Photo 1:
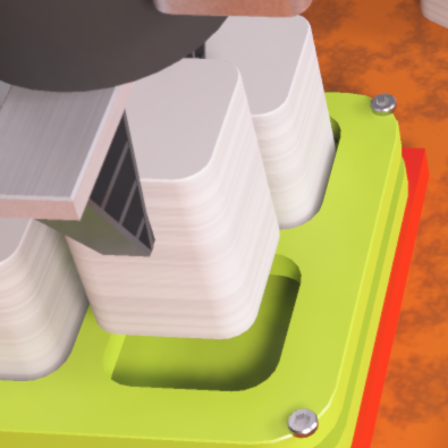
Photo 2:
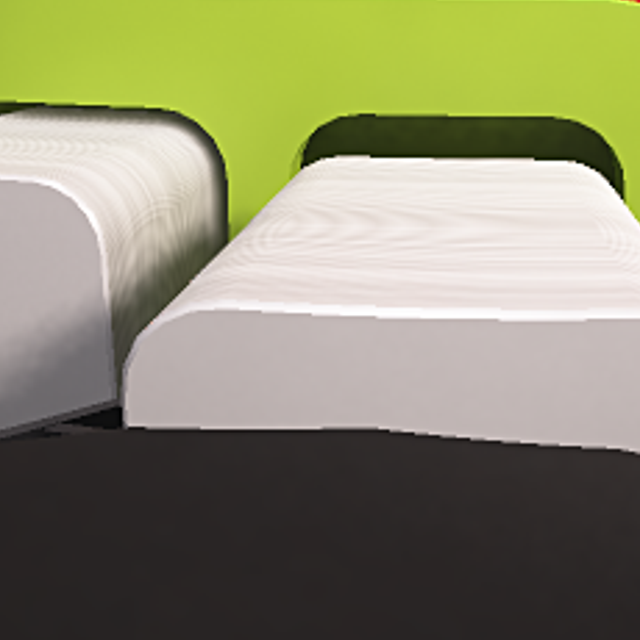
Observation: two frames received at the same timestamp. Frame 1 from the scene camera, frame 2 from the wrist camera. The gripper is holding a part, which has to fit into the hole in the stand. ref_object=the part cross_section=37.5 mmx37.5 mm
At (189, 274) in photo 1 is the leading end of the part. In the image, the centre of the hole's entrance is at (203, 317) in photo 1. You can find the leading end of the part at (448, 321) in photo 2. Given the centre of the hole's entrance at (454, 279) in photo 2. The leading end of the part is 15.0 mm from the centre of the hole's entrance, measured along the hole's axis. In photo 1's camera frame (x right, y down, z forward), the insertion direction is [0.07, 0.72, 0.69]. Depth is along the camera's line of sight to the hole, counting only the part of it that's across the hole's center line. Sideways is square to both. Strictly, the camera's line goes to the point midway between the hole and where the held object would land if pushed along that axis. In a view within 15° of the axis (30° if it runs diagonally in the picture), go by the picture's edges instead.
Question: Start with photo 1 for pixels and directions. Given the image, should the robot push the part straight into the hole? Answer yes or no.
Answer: Yes. It's lined up and straight, so slide it straight in.
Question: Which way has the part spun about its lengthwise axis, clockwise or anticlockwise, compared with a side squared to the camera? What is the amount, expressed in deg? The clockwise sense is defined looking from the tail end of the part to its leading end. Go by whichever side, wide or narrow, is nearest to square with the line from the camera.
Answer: clockwise, 27°
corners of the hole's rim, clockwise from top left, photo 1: (142, 248), (308, 254), (270, 393), (92, 384)
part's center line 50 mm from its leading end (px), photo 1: (142, 119)
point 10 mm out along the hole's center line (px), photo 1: (195, 290)
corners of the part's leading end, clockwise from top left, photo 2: (283, 157), (619, 163), (602, 464), (290, 457)
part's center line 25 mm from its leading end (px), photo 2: (441, 415)
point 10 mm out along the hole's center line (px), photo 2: (453, 304)
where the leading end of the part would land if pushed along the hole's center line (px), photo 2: (451, 282)
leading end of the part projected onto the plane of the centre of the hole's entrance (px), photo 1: (202, 316)
